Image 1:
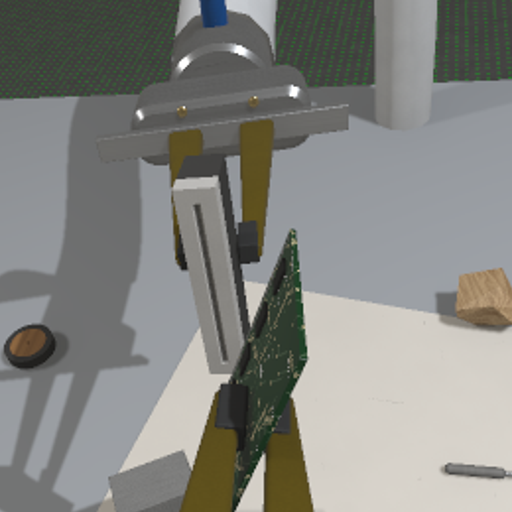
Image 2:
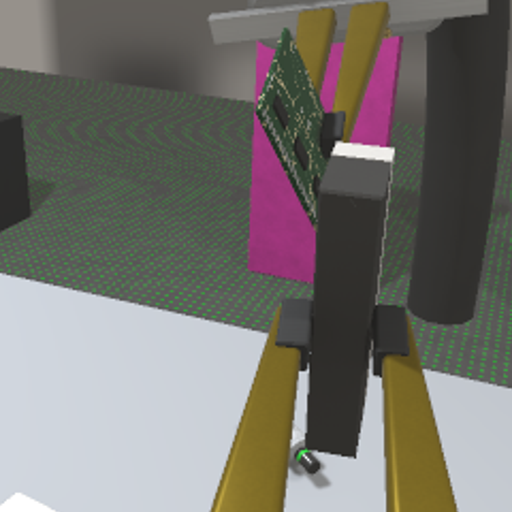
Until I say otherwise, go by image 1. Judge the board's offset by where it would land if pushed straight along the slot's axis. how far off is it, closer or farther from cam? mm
closer, 10.3 mm
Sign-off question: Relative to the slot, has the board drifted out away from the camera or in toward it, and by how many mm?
In toward the camera, 10.3 mm
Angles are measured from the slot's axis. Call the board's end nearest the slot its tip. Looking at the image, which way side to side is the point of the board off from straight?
Left
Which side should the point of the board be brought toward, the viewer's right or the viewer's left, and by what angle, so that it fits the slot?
The viewer's right, 3°
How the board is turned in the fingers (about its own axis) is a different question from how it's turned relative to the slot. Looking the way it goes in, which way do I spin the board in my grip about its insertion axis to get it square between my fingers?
Counterclockwise
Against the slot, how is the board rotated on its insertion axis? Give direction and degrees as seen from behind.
Clockwise 25°
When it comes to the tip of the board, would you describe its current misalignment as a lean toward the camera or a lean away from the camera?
Away
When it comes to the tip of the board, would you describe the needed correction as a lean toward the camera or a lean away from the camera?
Toward
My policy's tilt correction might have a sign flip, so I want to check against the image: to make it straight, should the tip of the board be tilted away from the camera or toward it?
The tip should be tilted toward the camera.
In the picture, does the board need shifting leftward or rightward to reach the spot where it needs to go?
It needs shifting leftward.
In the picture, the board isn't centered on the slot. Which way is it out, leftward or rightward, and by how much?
Rightward, 15.0 mm
